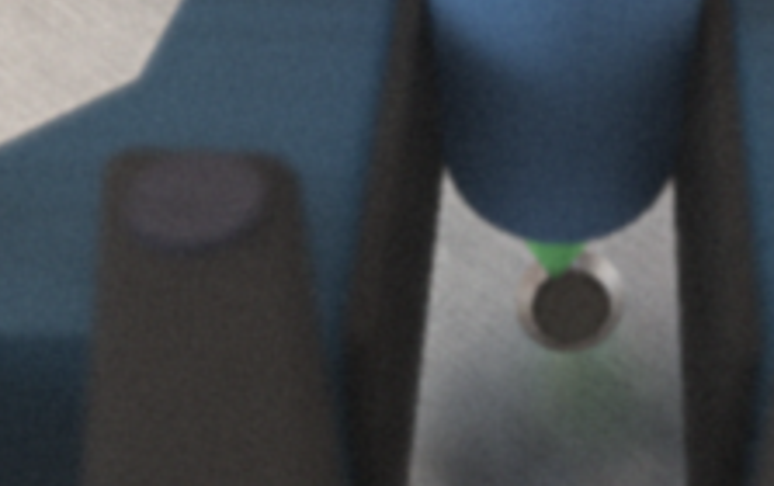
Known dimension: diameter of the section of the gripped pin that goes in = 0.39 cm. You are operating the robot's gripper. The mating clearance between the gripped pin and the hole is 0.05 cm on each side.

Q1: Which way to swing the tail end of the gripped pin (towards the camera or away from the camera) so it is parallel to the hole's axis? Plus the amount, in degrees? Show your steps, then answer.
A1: If it were straight, the gripped pin would be seen about 24° from end-on
It's seen about 26° from end-on
Its tail end leans 26 - 24 = 2° away from the camera, so its bottom points towards the camera
Answer: Towards, 2 degrees

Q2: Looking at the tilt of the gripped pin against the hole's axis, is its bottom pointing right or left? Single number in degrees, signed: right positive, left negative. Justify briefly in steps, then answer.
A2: Bottom at (554, 275)
20 mm back along its center line: (561, 95)
If it were straight, that would be at (522, 107)
The difference has a component of 40.5 px right
At about 20.61 px/mm, that's 40.5 / 20.61 = 2.0 mm
Its tail end leans asin(2.0 / 20) = 6° that way, so its bottom points left
Answer: -6

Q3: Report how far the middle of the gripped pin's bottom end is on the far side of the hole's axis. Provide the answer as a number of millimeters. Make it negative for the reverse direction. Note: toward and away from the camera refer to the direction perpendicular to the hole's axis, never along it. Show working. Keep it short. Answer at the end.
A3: Bottom at (554, 275), hole at (570, 299)
Gap along the axis ≈ 4.3 mm
Pushed straight in, it lands at (560, 304)
Its miss has a component of 3.0 px towards the camera
Scale that way ≈ 15.6 px/mm
Offset = 3.0 / 15.6 = 0.2 mm
Answer: -0.2

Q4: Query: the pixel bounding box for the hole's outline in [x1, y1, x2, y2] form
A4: [529, 262, 610, 338]

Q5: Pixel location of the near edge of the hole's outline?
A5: (577, 337)

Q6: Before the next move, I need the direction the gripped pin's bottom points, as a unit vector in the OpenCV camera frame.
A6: [-0.02, 0.58, 0.82]
